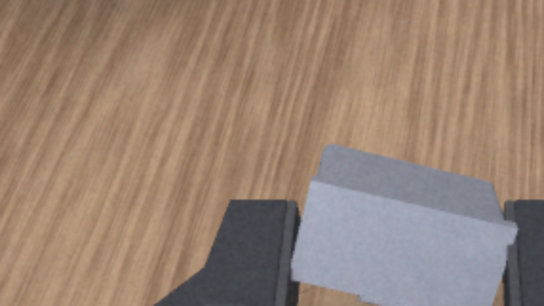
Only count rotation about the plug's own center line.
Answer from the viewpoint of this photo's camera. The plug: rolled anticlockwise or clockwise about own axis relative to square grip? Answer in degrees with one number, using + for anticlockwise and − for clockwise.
-15
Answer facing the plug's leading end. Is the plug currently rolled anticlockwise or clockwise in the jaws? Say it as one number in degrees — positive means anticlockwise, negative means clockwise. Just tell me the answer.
15
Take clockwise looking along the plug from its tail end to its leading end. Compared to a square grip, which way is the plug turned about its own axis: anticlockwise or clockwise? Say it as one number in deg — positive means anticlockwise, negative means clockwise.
-15
